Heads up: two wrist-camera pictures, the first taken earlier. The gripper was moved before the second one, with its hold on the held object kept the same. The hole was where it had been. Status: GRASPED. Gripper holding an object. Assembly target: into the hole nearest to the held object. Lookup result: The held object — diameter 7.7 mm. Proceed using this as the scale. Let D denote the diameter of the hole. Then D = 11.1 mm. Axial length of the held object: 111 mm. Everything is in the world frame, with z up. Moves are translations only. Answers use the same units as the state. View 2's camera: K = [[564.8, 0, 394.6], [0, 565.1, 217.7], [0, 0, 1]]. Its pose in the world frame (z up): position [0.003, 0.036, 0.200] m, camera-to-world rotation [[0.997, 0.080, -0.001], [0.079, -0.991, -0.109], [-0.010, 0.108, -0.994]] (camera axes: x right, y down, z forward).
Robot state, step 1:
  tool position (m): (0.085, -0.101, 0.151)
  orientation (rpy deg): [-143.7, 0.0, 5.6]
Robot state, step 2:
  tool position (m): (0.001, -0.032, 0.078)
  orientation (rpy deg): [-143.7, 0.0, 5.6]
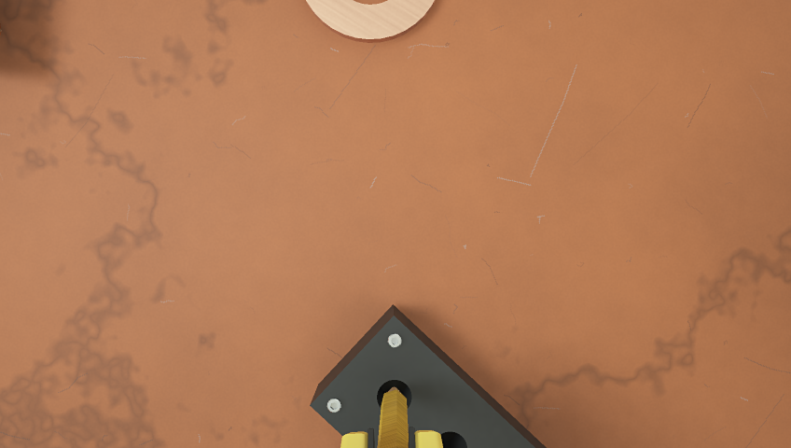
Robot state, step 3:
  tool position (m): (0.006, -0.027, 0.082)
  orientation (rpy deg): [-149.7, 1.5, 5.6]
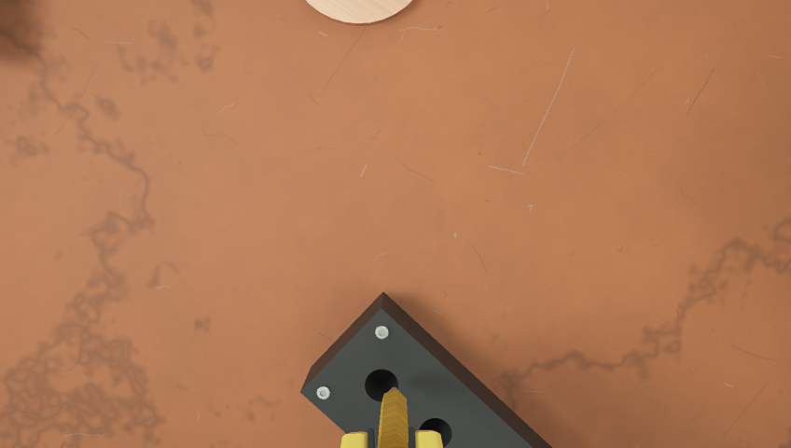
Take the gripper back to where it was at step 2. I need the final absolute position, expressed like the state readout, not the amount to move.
(0.001, -0.032, 0.078)
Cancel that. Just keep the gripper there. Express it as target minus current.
(0.000, 0.000, 0.000)
